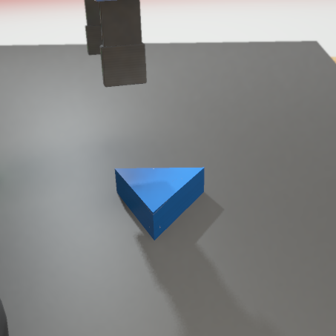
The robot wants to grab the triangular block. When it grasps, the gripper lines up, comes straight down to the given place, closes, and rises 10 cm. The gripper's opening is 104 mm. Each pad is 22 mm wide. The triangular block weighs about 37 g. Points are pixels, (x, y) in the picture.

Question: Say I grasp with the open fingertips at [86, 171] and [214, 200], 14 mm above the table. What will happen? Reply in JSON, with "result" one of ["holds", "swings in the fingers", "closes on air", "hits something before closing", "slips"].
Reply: {"result": "holds"}
